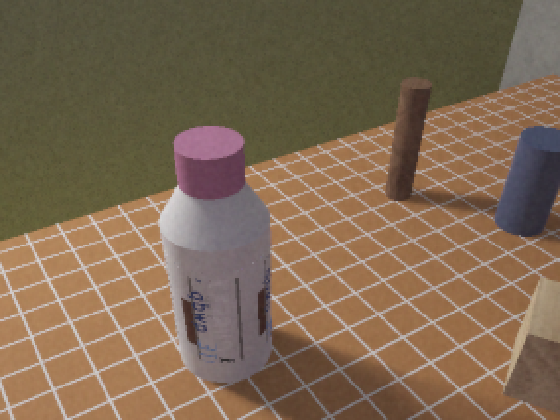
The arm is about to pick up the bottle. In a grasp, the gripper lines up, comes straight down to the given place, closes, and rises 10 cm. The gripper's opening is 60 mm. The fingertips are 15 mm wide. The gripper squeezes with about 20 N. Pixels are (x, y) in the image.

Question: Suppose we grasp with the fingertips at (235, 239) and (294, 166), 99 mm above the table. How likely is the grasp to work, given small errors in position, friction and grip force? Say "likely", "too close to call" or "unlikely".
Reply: unlikely
